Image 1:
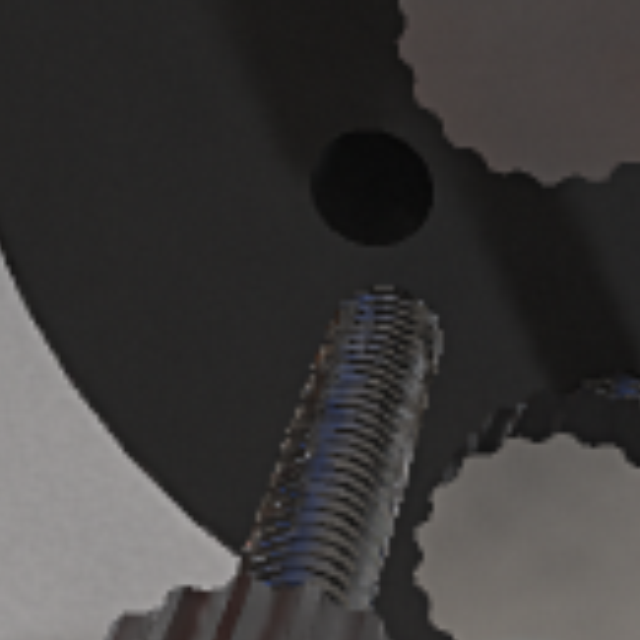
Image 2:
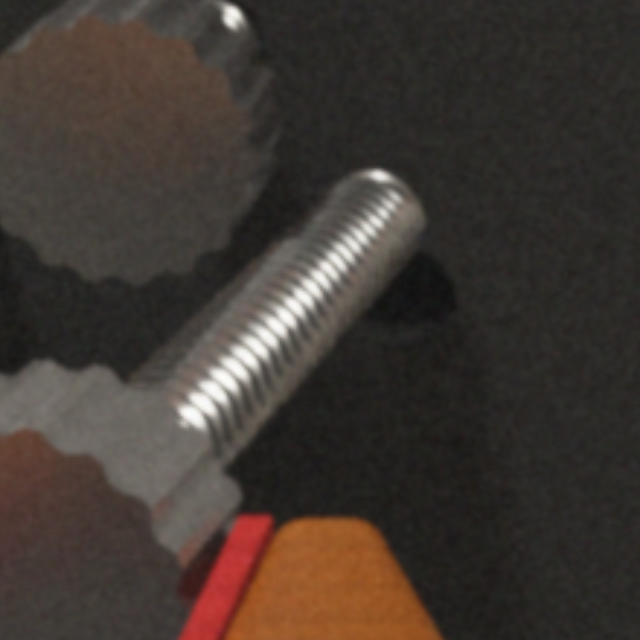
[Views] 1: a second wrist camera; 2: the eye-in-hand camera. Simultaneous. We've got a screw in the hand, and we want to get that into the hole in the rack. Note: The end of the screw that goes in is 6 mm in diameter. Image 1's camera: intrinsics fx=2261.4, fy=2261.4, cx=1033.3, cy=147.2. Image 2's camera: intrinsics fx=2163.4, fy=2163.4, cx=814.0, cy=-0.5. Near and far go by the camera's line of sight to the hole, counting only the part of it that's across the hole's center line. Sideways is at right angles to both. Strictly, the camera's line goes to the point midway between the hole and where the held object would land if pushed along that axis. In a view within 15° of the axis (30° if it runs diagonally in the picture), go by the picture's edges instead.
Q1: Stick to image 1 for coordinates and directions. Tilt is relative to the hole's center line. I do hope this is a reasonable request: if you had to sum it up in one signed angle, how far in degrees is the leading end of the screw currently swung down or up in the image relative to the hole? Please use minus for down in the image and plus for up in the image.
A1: +3°

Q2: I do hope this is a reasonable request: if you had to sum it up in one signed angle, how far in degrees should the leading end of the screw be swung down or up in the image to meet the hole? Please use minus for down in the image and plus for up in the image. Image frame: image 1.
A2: -3°

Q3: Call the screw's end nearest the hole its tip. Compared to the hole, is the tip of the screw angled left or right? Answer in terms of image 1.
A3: Left.

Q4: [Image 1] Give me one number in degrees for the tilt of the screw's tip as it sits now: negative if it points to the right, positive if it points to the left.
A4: +8°

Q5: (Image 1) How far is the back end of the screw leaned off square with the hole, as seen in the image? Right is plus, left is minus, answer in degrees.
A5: 8°

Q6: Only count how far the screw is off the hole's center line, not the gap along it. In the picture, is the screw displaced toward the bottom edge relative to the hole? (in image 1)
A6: Yes

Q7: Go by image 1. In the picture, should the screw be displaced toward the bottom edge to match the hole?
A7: No

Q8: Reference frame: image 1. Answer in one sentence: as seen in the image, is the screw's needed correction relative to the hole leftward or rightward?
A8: Its needed correction is leftward.

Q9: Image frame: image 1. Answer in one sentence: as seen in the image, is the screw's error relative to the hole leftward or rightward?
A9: Its error is rightward.

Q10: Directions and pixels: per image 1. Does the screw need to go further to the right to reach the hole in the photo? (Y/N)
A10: N
